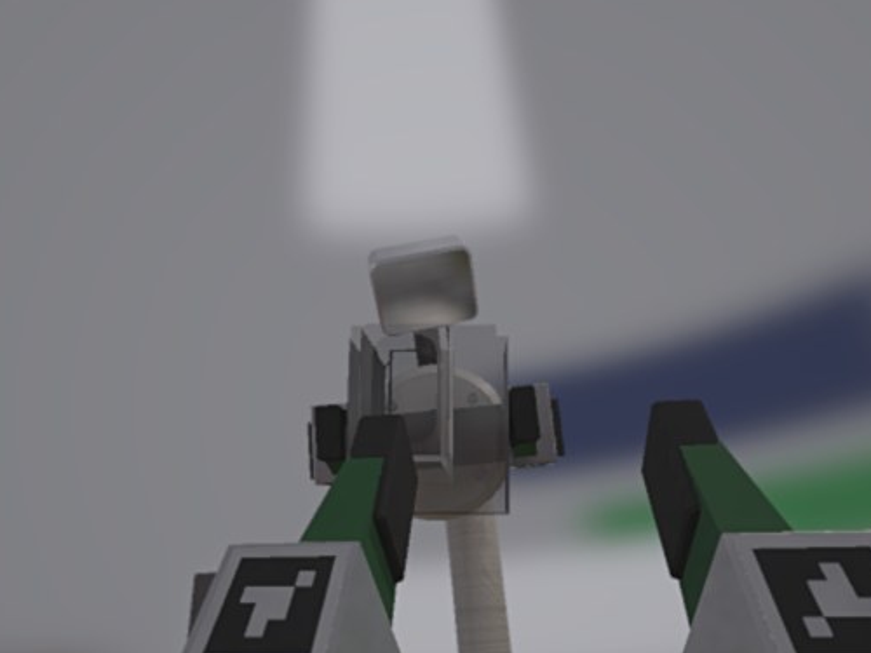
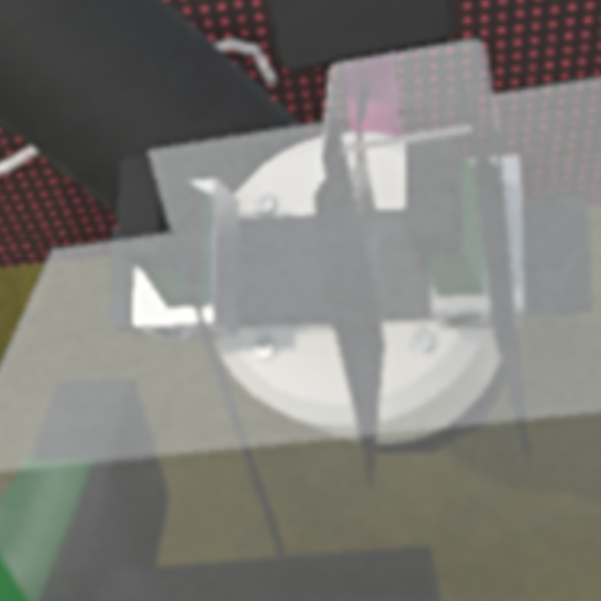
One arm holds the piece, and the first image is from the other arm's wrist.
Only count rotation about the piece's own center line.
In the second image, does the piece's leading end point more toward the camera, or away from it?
Away
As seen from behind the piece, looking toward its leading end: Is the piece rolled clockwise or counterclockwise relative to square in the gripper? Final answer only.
Counterclockwise
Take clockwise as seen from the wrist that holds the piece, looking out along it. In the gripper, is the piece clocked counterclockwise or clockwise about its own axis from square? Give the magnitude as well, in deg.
5.5° counterclockwise
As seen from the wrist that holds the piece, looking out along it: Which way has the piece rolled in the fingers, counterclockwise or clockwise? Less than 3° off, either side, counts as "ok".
Counterclockwise
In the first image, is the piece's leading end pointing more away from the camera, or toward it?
Toward
